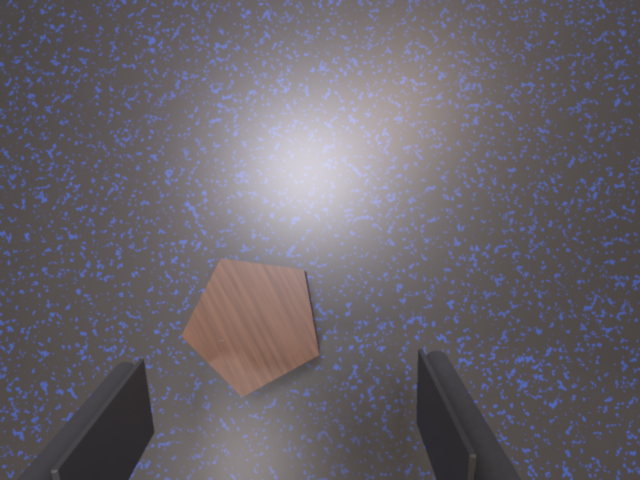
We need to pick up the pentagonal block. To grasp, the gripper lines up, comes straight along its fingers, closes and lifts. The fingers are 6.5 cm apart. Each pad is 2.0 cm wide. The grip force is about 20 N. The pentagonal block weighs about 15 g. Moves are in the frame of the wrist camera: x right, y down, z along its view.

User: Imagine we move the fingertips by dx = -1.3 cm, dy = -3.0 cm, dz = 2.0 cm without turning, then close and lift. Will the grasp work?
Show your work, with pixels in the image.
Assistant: Open fingertips: (131, 265) and (355, 257)
Their height above the table: 3.2 cm
Way in: clear.
Between the pads: nothing. They close 0.9 cm short of it.
Answer: No.
